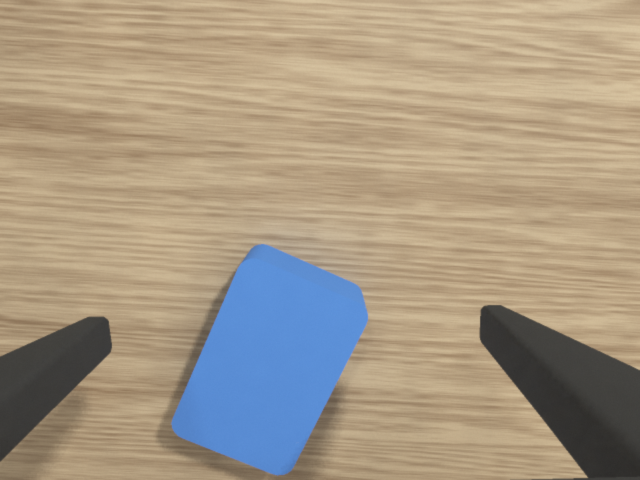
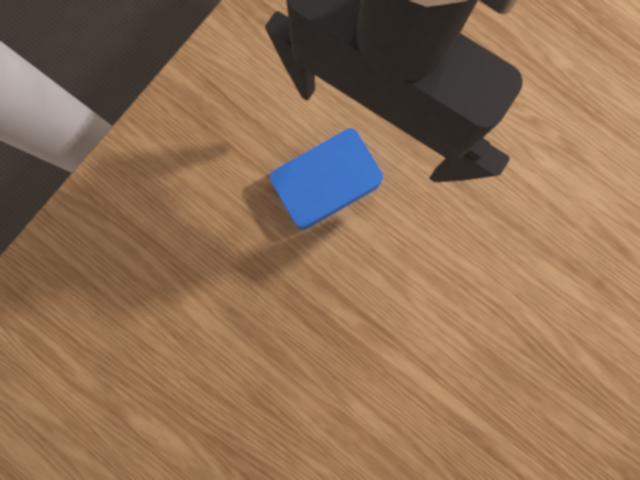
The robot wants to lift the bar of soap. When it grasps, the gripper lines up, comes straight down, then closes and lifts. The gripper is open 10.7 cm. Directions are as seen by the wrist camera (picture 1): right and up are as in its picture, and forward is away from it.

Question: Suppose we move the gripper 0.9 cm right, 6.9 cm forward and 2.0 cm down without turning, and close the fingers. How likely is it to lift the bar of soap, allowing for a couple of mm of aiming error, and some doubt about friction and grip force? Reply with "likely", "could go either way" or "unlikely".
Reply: could go either way

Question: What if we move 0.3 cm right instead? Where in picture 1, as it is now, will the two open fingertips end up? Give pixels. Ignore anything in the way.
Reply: (122, 333) and (490, 323)

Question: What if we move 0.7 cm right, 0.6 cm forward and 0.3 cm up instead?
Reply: (141, 320) and (495, 309)
